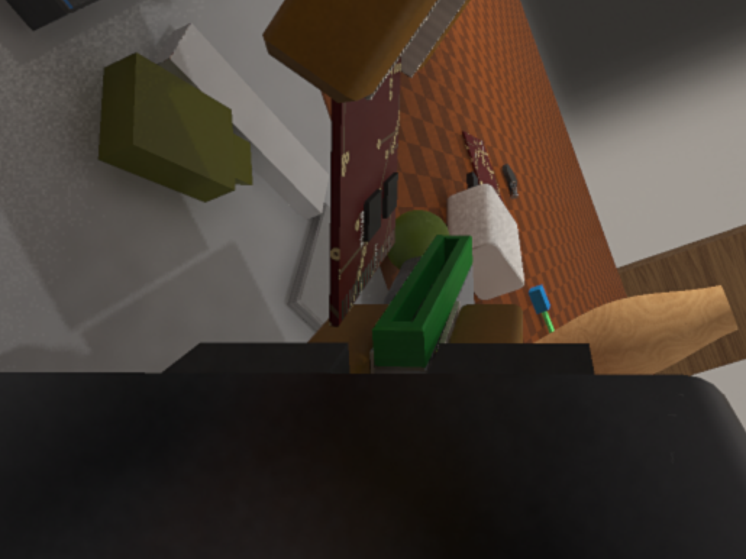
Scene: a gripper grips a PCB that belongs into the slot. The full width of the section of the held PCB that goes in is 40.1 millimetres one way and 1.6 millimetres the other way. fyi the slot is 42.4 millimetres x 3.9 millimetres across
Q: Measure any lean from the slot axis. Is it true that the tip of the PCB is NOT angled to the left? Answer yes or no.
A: no
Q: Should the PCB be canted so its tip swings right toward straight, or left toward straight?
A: Right
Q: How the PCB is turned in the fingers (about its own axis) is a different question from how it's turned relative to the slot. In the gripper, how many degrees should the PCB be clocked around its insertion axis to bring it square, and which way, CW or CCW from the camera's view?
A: 3° CCW
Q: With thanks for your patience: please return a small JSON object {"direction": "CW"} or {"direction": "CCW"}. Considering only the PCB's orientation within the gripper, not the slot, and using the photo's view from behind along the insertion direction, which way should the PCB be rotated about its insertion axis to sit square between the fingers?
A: {"direction": "CCW"}
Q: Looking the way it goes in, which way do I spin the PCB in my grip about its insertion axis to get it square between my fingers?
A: Counterclockwise
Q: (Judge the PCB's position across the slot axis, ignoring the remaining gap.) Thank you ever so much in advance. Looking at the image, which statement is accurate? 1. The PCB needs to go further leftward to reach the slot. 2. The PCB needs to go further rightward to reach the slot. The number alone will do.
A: 2
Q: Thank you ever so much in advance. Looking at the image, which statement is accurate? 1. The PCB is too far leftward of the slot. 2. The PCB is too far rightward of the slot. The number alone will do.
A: 1
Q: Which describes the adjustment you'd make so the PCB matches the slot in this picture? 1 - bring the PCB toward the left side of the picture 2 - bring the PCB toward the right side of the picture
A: 2
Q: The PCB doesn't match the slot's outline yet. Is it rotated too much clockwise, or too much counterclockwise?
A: It's rotated too much counterclockwise.
